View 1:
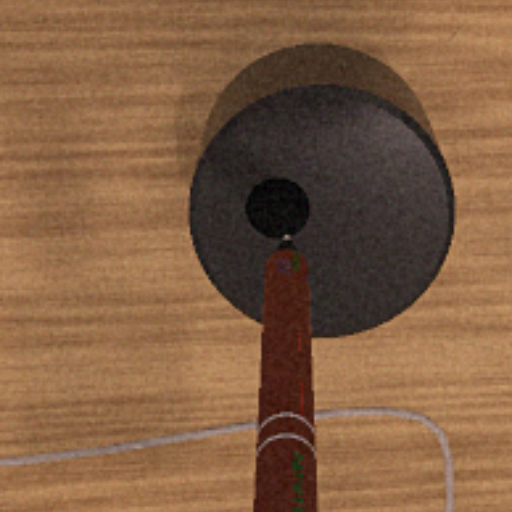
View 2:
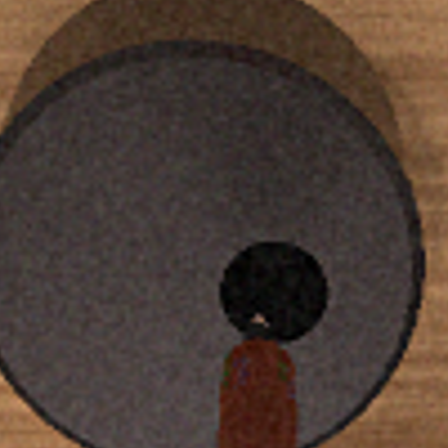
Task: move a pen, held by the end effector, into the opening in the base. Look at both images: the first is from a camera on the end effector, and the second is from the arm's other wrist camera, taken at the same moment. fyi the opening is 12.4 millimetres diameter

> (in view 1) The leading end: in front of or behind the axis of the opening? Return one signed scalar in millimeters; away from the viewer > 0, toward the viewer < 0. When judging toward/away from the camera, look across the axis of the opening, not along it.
1.2
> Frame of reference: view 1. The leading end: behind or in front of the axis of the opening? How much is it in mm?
1.2 mm behind
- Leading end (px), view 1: x=287, y=236
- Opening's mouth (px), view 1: x=278, y=208
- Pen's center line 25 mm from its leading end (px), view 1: x=286, y=288
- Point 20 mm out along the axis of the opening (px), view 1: x=277, y=245
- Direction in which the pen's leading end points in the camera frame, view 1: [-0.08, -0.43, 0.90]
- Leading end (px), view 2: x=258, y=318
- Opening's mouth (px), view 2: x=274, y=293
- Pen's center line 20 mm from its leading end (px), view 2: x=258, y=385
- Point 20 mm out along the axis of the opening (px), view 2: x=275, y=355
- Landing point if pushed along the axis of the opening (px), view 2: x=258, y=282
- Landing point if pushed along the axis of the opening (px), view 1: x=287, y=215
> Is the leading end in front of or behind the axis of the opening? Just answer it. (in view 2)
In front
